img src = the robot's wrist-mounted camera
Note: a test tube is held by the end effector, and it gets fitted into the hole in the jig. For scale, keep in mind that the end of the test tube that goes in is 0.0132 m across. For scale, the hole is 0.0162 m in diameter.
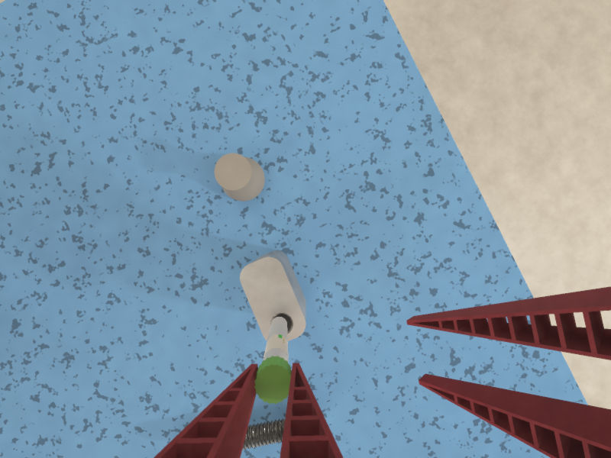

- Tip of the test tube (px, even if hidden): (279, 324)
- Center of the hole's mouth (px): (281, 324)
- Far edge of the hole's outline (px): (279, 333)
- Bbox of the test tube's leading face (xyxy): [271, 317, 286, 332]
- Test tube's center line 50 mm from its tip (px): (277, 343)
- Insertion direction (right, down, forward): [0.00, -0.01, 1.00]
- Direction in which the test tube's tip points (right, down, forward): [-0.07, 0.09, 0.99]
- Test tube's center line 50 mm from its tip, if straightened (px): (271, 351)
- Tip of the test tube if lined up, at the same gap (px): (281, 324)

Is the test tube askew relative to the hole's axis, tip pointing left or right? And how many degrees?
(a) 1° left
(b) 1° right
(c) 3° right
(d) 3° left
d

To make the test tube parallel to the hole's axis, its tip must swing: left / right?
Right

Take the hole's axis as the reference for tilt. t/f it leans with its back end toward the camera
true

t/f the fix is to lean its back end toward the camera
false
